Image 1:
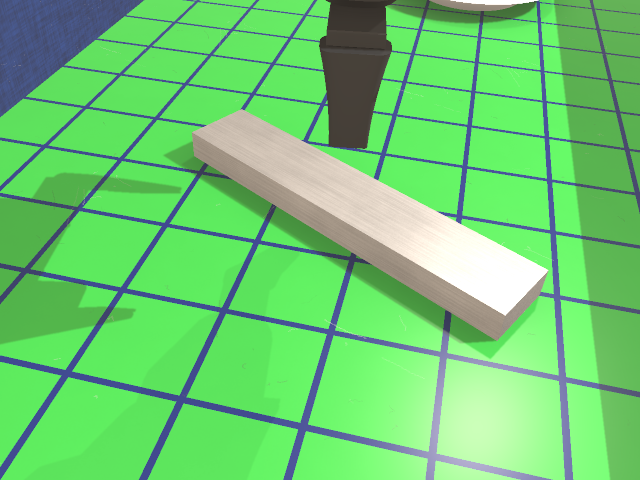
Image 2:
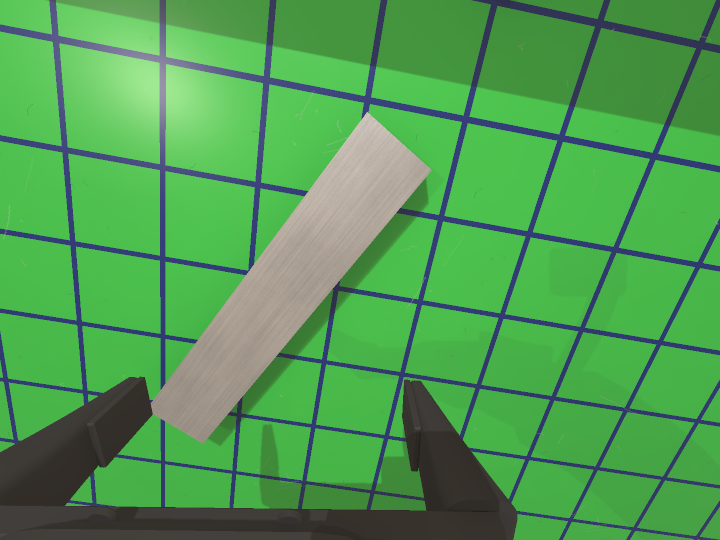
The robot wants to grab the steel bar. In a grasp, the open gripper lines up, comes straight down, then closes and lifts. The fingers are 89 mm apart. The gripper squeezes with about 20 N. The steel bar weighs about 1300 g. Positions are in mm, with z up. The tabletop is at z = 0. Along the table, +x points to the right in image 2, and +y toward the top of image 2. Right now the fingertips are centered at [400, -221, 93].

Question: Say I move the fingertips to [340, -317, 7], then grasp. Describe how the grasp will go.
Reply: It slips out as the fingers close.
